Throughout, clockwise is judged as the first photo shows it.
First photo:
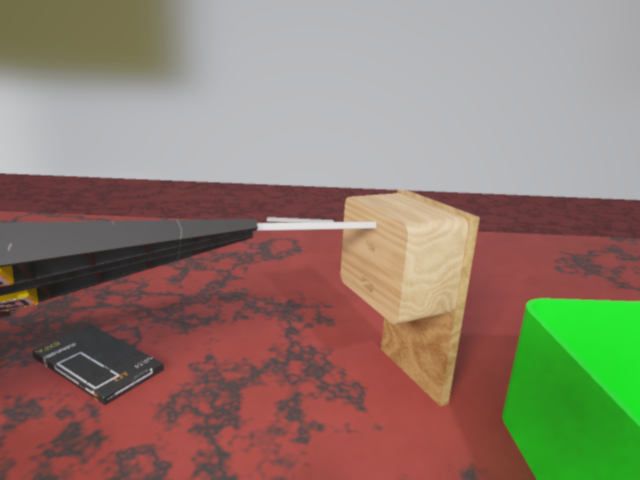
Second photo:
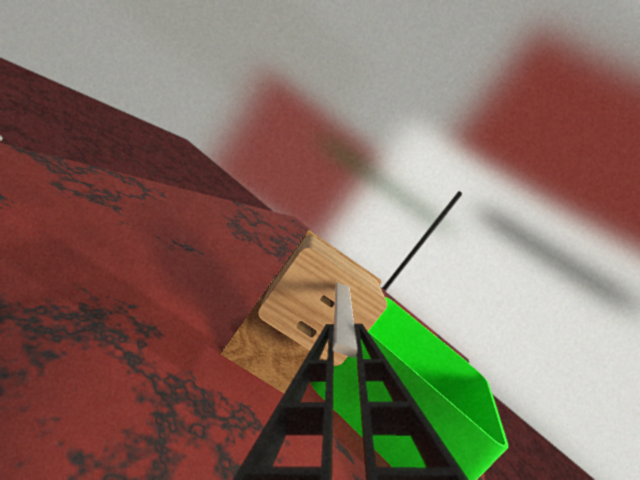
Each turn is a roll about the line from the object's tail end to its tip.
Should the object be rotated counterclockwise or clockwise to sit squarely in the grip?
counterclockwise

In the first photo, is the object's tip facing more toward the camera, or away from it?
away
